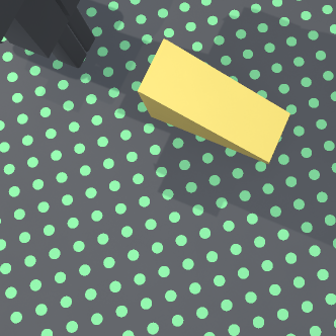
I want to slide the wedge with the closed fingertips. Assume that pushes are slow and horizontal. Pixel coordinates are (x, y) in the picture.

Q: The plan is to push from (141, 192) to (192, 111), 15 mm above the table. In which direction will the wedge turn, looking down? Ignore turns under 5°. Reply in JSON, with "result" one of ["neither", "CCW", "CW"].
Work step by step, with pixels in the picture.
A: In the picture, it goes mostly up.
The center of mass is at (202, 101). Projected to the push's height, it's at (201, 96).
The push's line passes through the center of mass.
Pushing up, through the center of mass, slides it with almost no turn.
Answer: {"result": "neither"}
